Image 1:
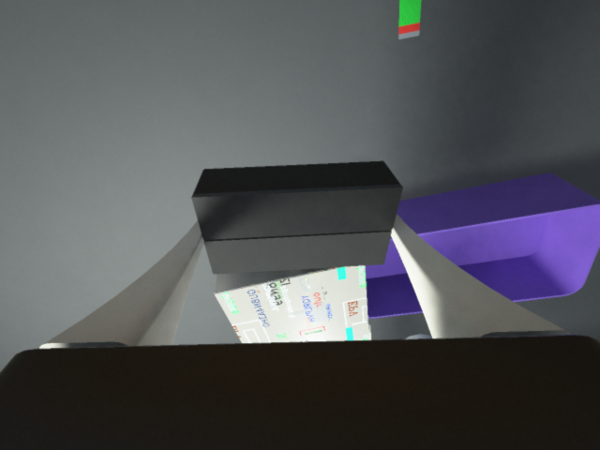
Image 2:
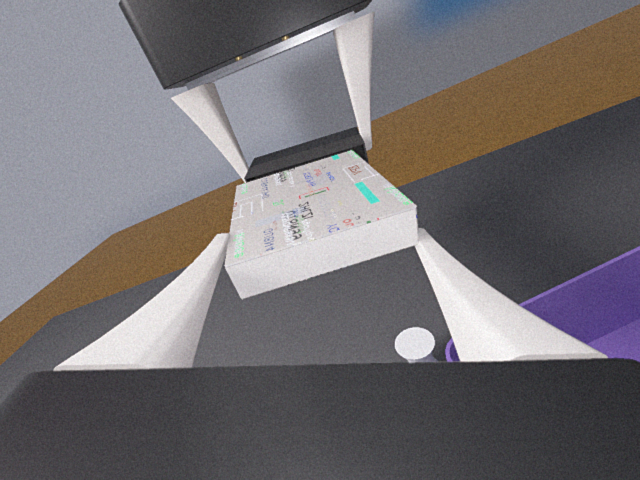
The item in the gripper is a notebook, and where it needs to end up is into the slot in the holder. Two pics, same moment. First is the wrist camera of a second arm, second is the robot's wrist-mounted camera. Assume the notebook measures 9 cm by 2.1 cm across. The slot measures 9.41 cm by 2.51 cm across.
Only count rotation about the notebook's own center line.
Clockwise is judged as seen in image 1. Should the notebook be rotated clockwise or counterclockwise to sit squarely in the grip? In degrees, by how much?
12.9 deg counterclockwise
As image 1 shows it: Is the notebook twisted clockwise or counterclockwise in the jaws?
clockwise
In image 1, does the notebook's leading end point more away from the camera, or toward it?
toward
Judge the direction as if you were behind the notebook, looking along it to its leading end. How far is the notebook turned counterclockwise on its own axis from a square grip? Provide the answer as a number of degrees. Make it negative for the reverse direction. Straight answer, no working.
12.9
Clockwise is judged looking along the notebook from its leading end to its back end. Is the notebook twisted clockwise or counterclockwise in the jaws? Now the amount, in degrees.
12.9 deg clockwise
